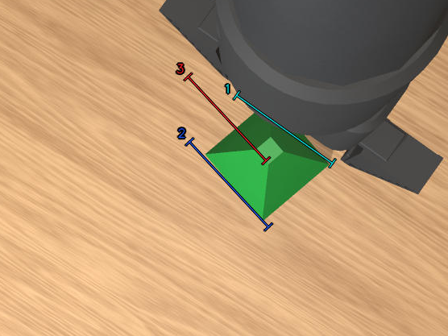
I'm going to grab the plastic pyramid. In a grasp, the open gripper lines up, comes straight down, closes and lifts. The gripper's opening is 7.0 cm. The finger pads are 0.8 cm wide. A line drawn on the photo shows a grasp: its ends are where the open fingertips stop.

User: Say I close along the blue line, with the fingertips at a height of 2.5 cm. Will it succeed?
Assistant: No
